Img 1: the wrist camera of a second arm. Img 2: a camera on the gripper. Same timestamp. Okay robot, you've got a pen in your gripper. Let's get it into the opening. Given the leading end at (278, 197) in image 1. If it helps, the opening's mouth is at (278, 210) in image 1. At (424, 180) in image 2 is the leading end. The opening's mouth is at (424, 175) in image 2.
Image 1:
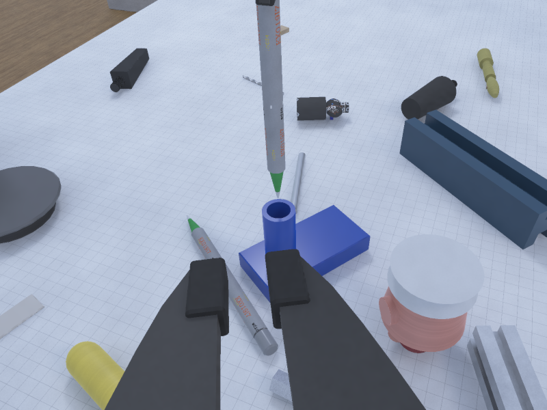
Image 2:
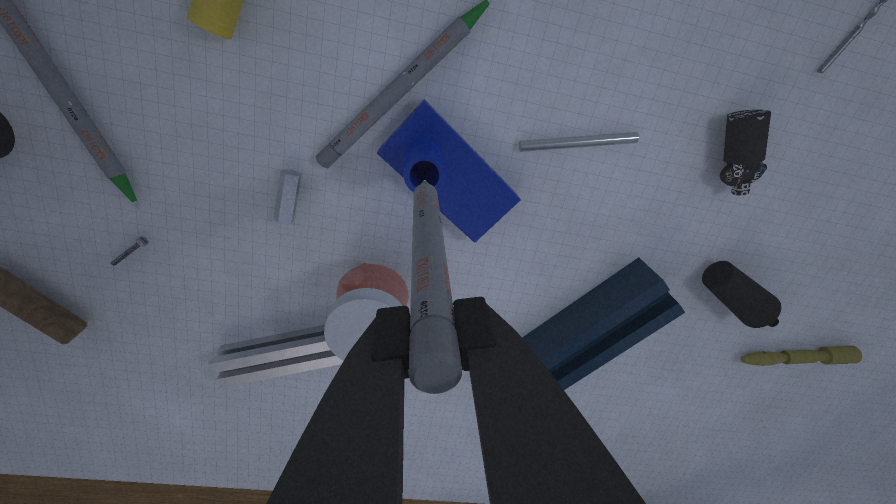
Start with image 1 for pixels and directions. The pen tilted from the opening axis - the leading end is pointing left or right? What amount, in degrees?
0°
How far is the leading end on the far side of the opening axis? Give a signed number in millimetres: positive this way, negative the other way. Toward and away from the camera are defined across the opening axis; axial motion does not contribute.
0.0
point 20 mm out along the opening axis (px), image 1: (277, 182)
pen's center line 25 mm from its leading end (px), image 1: (276, 161)
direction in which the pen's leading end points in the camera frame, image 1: [0.05, 0.74, 0.67]
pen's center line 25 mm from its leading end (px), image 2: (425, 198)
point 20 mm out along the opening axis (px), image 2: (425, 187)
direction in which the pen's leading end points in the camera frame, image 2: [-0.08, -0.43, 0.90]
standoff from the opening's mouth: 9.3 mm
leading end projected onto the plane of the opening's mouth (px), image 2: (424, 175)
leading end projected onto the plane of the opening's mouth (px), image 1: (278, 210)
